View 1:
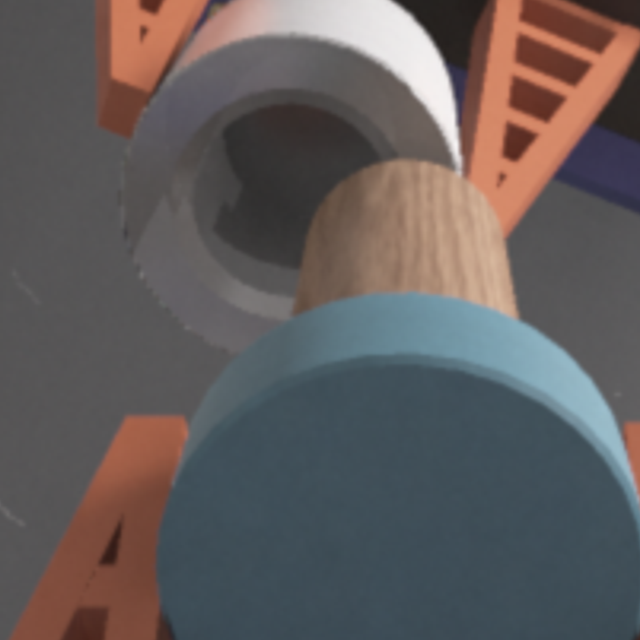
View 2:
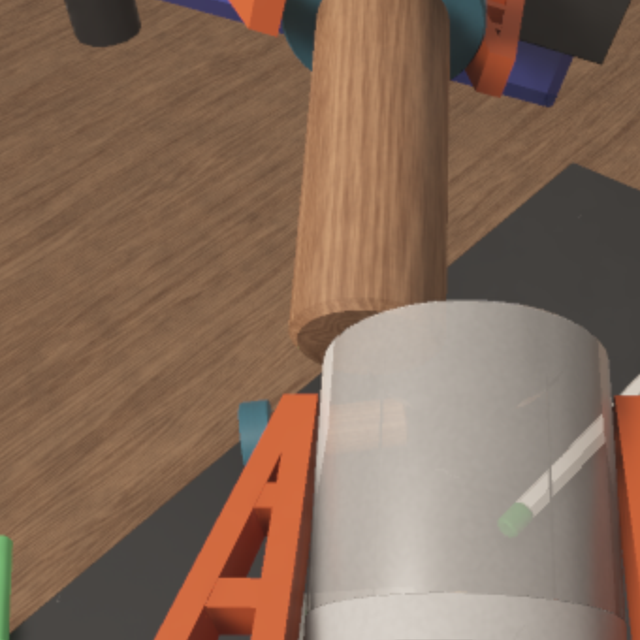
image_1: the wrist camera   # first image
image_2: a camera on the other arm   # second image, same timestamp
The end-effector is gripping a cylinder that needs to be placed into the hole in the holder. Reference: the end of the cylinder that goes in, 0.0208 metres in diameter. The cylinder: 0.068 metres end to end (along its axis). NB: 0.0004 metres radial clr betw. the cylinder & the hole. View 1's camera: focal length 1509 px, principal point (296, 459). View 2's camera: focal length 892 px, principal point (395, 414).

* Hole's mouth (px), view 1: (289, 208)
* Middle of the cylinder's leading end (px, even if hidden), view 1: (404, 254)
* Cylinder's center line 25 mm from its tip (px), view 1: (403, 341)
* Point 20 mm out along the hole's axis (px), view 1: (274, 269)
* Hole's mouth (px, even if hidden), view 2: (464, 369)
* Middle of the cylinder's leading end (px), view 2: (366, 344)
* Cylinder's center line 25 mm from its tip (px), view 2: (375, 189)
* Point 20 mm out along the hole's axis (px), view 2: (464, 240)
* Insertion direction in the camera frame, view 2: [-0.03, 0.92, -0.39]
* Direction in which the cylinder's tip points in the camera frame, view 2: [-0.03, 0.92, -0.39]
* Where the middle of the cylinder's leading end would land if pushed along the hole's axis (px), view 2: (365, 366)
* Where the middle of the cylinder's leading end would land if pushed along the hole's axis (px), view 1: (404, 244)

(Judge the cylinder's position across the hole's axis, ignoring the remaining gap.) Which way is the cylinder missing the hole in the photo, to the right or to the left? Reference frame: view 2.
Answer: It's missing it to the left.

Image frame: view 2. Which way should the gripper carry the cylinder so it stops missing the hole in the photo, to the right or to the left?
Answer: It should carry it to the right.

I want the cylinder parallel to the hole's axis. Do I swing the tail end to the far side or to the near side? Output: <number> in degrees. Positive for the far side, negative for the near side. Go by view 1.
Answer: 0
